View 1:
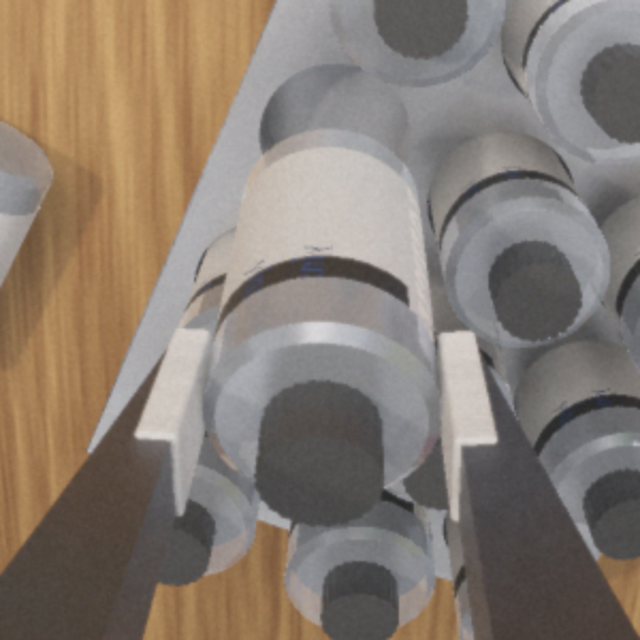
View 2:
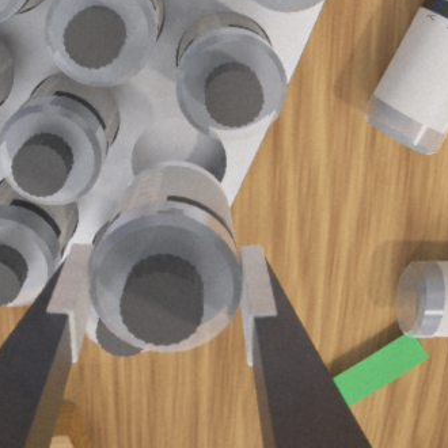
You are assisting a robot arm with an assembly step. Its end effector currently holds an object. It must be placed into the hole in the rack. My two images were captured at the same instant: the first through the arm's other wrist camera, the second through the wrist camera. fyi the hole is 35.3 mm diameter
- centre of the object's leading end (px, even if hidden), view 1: x=330, y=202
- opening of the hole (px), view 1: x=335, y=137
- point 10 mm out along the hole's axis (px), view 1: x=334, y=149
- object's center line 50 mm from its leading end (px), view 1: x=324, y=355
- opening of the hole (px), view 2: x=178, y=162
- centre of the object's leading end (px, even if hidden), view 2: x=174, y=211
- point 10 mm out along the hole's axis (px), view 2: x=178, y=171
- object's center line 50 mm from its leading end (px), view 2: x=167, y=263
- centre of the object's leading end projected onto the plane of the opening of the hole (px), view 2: x=178, y=162
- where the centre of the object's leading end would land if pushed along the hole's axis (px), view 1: x=336, y=137
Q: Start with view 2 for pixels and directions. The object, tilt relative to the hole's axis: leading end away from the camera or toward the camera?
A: away
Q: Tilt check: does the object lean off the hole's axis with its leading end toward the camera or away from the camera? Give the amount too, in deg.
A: away, 9°
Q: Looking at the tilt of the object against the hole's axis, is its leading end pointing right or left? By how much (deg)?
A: right, 1°
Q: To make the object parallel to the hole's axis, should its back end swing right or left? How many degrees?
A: right, 1°
